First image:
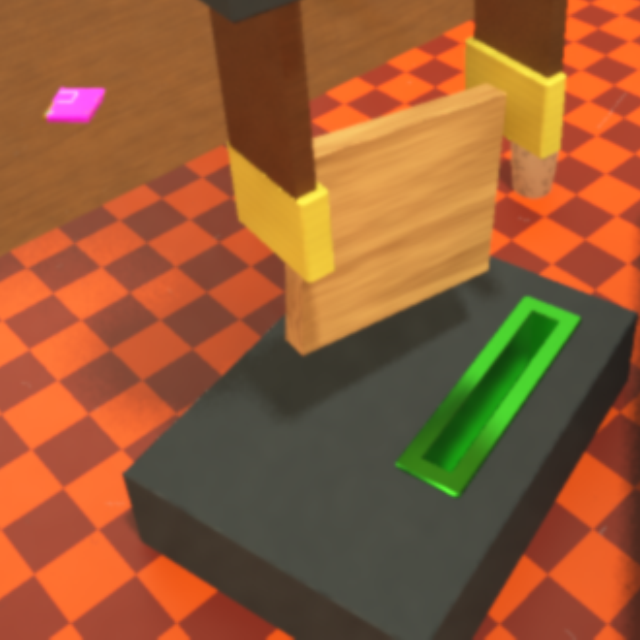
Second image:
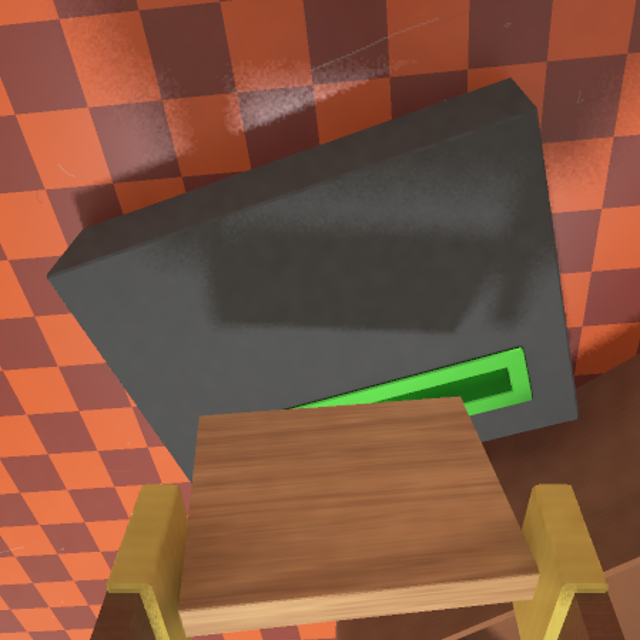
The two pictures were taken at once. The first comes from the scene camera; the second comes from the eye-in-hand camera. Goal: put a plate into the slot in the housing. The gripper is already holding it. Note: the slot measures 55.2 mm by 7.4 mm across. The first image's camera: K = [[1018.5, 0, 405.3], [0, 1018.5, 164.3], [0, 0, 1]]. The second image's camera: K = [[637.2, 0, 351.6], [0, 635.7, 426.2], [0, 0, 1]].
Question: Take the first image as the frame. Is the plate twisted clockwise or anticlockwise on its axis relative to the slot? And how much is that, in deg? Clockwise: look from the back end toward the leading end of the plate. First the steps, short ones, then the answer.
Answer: Across its leading end, its midline runs from (294, 348) to (479, 264)
Matched to the slot, that would run from (322, 367) to (451, 250)
So it's rolled about 18° clockwise
Final answer: clockwise, 18°
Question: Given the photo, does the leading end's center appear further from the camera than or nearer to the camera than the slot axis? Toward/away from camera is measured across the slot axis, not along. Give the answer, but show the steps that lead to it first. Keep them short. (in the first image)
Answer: The first image: leading end at (392, 303), slot at (495, 384)
The second image: leading end at (332, 417), slot at (403, 407)
Let g be the gap along the axis, d the offset away from the first image's camera, and s the offset to the right in the first image
s ≈ -24.2 mm
In the first image it looks 16.8 mm out along the axis: 0.67 g + 0.74 d + 0.05 s = 16.8
In the second image it looks 0.7 mm out along the axis: 0.62 g - 0.52 d + 0.58 s = 0.7
Solving: g = 25.1 mm, d = 1.6 mm
Final answer: further
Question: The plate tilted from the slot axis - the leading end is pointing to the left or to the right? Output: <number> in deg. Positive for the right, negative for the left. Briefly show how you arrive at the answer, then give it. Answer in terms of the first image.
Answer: Leading end at (392, 303)
30 mm back along its center line: (398, 192)
If it were straight, that would be at (388, 200)
The difference has a component of 9.2 px to the right
At about 4.65 px/mm, that's 9.2 / 4.65 = 2.0 mm
Its back end leans asin(2.0 / 30) = 4° that way, so its leading end points to the left
Final answer: -4
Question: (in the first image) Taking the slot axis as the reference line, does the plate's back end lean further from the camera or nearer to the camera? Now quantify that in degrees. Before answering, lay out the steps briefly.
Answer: Leading end at (392, 303)
30 mm back along its center line: (398, 192)
If it were straight, that would be at (388, 200)
The difference has a component of 9.8 px further from the camera
At about 2.85 px/mm, that's 9.8 / 2.85 = 3.4 mm
Its back end leans asin(3.4 / 30) = 7° that way, so its leading end points nearer to the camera
Final answer: further, 7°
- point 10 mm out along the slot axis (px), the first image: (496, 355)
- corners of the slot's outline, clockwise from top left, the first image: (532, 311), (558, 321), (451, 471), (422, 457)
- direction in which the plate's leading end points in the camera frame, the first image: [-0.05, 0.87, 0.49]
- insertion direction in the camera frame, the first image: [0.02, 0.81, 0.58]
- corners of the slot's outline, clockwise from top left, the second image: (298, 423), (507, 368), (512, 391), (308, 443)
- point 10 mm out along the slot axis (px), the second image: (405, 432)
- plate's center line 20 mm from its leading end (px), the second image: (343, 481)
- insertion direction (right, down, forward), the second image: [0.00, -0.64, 0.77]
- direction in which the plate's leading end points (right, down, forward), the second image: [-0.12, -0.60, 0.79]
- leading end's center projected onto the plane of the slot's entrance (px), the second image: (335, 351)
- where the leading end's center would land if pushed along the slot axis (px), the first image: (395, 378)
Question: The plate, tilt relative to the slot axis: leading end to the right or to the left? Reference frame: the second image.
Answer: left
